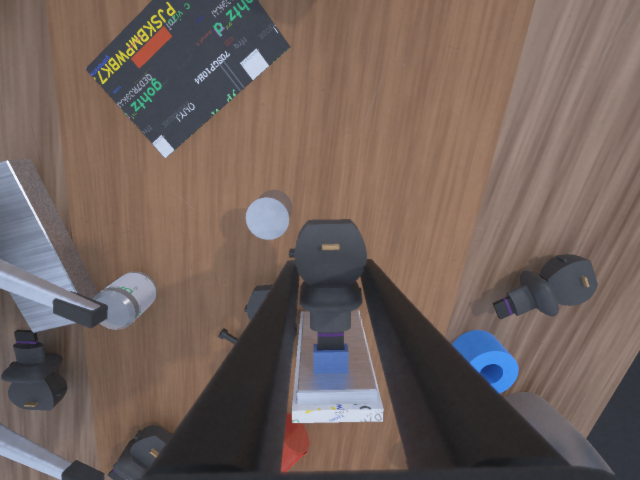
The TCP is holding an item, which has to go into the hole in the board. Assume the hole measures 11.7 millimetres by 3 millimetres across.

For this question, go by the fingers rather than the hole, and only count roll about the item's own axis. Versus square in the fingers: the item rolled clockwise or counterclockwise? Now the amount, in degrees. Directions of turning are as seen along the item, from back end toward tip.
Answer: 0 degrees
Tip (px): (330, 347)
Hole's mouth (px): (330, 347)
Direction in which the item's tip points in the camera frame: [0.02, 0.95, 0.30]
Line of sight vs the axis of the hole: 54 degrees
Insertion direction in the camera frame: [0.02, 0.95, 0.30]
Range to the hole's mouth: 14.5 cm

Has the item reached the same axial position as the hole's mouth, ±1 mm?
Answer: Yes
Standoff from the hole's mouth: 0.2 mm
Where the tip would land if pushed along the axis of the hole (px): (330, 347)
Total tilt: 0 degrees
